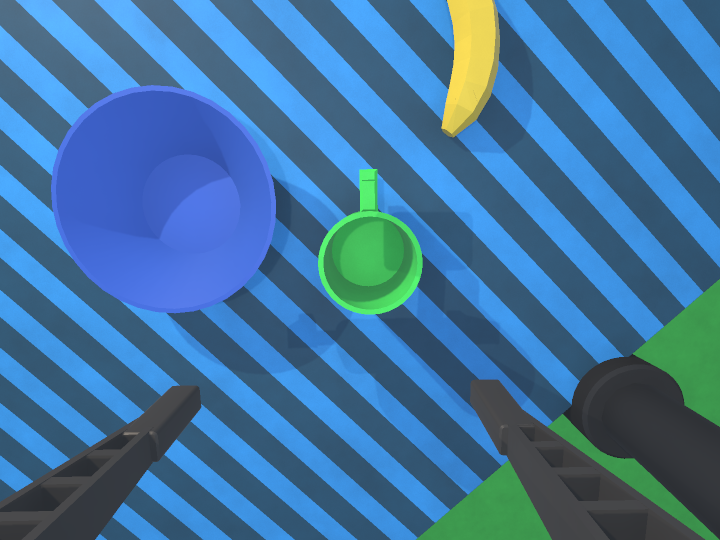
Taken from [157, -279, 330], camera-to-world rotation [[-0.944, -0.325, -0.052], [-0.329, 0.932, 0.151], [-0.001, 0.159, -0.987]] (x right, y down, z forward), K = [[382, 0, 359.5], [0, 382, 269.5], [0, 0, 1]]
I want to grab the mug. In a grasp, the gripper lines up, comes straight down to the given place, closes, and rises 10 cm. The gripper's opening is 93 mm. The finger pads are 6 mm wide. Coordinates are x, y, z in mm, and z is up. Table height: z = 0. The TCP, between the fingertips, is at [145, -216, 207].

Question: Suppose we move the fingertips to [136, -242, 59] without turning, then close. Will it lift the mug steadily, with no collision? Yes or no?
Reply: Yes

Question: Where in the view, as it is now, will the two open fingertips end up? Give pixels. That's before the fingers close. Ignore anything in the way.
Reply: [306, 268] and [436, 265]

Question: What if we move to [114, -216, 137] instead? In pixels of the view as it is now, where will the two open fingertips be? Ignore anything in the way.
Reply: [311, 351] and [486, 347]
